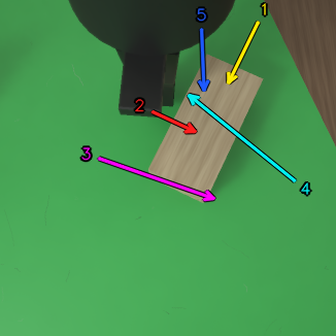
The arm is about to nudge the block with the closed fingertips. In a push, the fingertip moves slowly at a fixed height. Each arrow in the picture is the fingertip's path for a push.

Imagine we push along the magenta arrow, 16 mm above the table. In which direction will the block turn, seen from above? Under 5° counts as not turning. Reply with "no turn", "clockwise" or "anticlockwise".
anticlockwise
